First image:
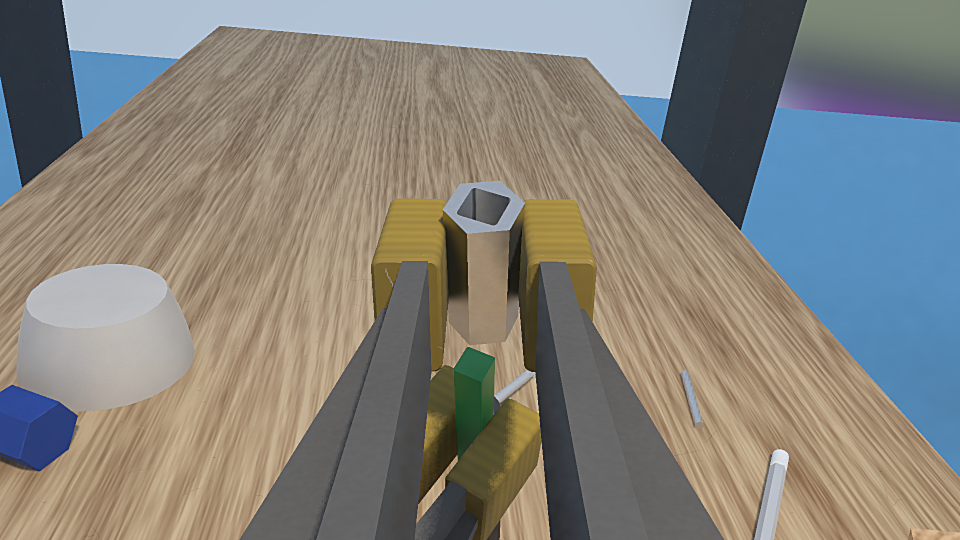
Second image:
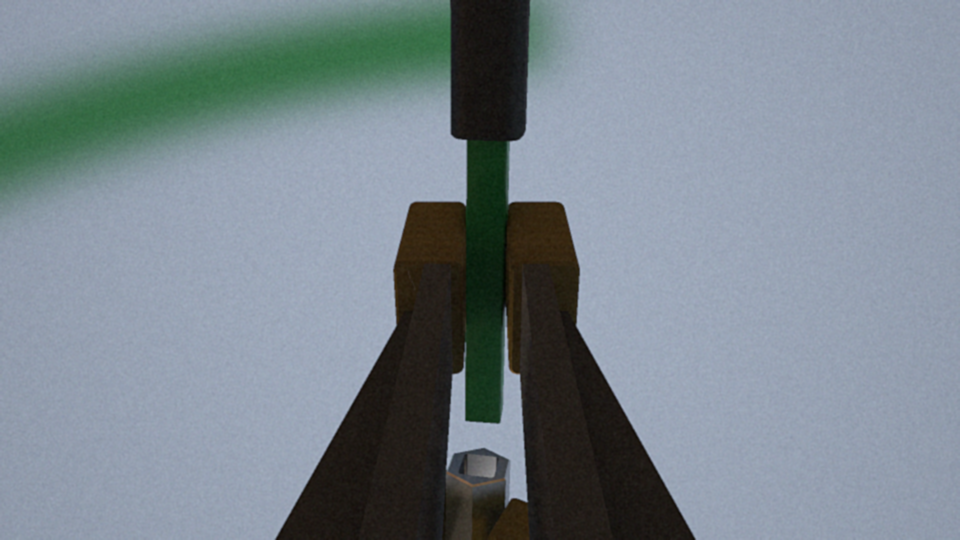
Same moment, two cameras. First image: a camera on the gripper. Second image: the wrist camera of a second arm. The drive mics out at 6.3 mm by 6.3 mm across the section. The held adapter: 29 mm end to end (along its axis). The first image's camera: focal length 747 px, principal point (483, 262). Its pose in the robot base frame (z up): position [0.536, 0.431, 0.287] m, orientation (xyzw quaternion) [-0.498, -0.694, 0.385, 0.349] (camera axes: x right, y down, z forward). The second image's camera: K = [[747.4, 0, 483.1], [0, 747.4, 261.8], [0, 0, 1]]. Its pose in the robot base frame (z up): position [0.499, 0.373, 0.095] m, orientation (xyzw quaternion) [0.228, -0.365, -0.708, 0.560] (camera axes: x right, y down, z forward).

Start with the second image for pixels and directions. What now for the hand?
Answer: Turn the held adapter 3.0° clockwise, as seen from its tail end. Move the held adapter 0.9 mm right and 2.0 mm to the near side. Then slide it straight on.
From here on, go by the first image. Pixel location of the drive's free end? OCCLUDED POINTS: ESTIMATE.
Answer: (474, 363)
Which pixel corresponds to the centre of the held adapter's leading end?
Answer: (483, 320)
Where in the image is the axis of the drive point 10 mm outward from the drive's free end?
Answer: (474, 332)
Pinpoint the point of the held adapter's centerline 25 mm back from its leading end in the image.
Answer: (483, 225)
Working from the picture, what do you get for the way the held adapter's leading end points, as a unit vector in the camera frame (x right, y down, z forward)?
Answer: [0.00, 0.67, 0.74]
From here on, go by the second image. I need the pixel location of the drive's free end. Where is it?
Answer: (484, 413)
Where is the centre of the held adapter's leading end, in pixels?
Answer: (478, 465)
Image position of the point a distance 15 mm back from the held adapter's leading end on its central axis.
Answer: (477, 531)
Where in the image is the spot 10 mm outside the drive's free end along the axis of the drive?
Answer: (483, 460)
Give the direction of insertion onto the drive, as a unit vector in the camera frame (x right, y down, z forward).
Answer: [0.01, -0.94, -0.33]
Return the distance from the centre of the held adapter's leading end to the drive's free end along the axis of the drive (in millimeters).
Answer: 12.4 mm
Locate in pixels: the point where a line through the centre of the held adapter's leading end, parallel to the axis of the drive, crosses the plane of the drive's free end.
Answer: (479, 407)
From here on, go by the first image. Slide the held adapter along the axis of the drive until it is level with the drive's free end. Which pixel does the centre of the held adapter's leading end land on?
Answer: (483, 358)
